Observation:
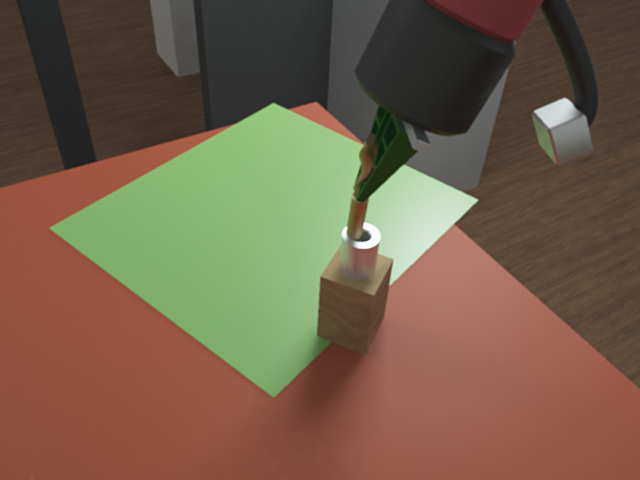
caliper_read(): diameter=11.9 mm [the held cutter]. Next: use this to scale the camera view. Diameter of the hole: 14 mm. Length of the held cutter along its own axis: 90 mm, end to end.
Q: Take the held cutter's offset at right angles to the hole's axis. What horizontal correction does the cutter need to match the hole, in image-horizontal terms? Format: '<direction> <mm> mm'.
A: right 5.4 mm
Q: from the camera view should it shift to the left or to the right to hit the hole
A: to the right
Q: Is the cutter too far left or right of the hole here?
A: left
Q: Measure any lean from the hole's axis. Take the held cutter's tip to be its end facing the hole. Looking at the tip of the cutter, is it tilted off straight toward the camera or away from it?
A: Away
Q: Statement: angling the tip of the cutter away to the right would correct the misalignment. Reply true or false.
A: true
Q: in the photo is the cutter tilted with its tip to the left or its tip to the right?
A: left
